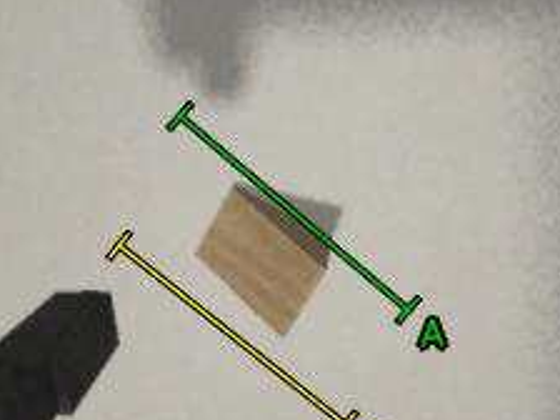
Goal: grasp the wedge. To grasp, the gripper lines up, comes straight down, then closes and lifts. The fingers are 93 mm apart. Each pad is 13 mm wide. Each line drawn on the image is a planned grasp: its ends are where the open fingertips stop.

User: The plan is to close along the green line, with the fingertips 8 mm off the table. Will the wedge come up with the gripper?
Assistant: No
